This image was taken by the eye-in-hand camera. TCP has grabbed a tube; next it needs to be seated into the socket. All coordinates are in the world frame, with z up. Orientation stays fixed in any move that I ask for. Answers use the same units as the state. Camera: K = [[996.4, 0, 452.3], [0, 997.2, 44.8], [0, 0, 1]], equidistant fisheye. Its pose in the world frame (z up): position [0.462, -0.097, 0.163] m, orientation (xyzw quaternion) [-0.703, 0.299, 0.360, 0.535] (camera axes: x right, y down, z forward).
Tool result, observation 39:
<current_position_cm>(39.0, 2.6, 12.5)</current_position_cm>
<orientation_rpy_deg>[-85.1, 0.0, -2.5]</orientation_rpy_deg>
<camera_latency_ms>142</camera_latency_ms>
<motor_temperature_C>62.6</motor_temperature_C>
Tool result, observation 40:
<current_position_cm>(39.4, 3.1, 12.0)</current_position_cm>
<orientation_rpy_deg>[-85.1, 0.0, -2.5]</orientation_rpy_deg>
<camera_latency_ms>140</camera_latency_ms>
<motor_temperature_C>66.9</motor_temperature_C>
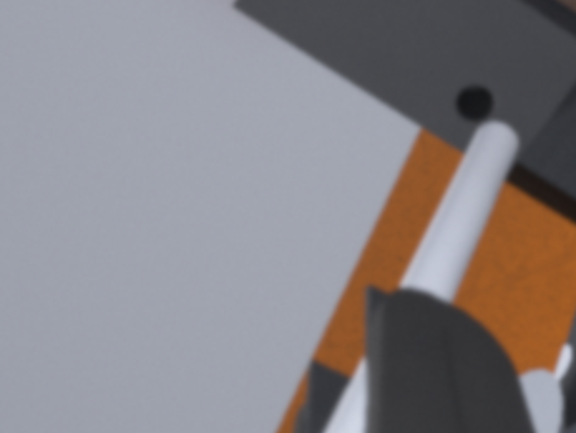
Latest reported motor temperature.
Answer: 66.9 C

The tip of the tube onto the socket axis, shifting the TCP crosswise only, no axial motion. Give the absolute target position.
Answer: (38.9, 3.1, 12.0)
